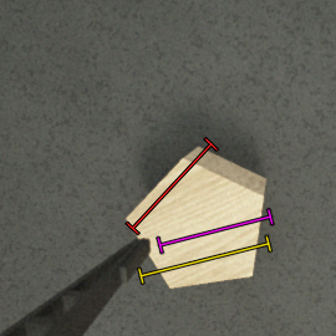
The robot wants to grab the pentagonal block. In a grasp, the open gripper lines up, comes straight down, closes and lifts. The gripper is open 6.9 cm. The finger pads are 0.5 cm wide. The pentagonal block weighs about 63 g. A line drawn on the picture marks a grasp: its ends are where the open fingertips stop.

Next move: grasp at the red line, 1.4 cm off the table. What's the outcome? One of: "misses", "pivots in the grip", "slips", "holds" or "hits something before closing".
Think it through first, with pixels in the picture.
Open fingertips: (132, 228) and (211, 144)
Way in: clear.
The fingers overlap it by 1.5 cm from their tips.
Width at the pads: 4.9 cm
Once gripped, the pads press on it about 20° from head-on.
Weight: about 63 g
Center of mass: (205, 216), 2.6 cm horizontally from the middle of where it's gripped
The pads can hold that.
Answer: holds
